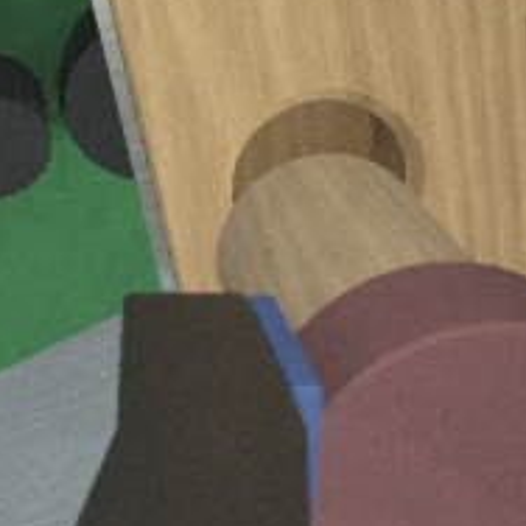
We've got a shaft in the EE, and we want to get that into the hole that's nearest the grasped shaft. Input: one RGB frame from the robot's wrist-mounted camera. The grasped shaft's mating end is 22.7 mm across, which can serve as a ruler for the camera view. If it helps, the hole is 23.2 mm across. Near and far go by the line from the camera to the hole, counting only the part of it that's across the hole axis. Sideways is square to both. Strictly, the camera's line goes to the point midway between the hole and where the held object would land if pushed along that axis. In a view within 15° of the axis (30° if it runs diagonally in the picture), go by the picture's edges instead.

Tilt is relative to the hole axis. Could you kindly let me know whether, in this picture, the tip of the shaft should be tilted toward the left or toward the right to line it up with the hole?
The tip should be tilted toward the right.
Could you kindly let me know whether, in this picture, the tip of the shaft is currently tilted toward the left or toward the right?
The tip is tilted toward the left.
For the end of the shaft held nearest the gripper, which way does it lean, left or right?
right
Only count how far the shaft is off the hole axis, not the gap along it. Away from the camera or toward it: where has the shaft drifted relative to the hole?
Toward it
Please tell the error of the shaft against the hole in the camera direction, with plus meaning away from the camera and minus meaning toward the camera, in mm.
-6.5 mm
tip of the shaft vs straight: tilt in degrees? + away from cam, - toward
-2°
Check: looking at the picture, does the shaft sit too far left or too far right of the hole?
Too far left
